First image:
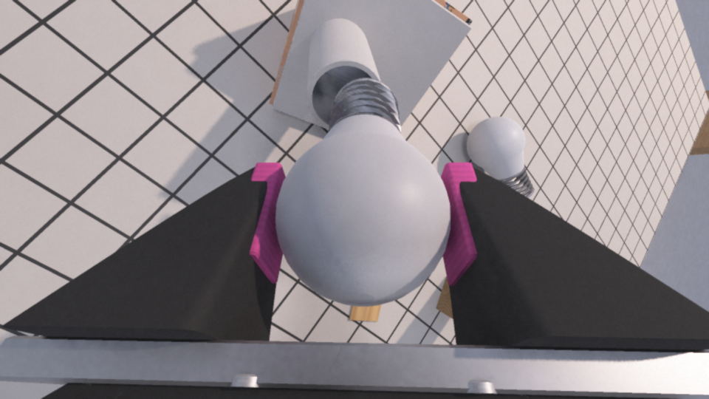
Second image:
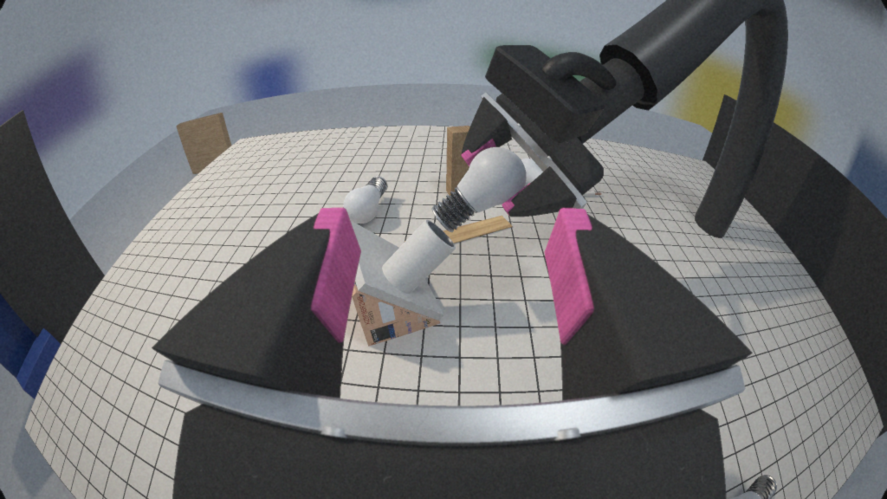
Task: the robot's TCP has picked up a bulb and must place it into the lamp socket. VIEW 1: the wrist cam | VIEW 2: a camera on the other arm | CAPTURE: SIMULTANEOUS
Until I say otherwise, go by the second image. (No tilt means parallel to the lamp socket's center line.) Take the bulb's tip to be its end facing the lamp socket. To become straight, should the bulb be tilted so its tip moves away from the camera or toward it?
It should be tilted so its tip moves toward the camera.
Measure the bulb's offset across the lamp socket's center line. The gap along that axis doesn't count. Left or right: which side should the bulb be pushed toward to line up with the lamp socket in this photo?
right
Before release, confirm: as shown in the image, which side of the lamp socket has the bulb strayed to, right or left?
Left
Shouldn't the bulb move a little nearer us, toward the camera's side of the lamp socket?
Yes
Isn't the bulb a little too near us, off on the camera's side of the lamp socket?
No
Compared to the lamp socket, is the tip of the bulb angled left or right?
Left.
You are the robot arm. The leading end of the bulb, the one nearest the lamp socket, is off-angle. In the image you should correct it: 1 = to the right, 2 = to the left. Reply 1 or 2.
1
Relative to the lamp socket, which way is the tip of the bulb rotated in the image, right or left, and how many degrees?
Left, 7 degrees
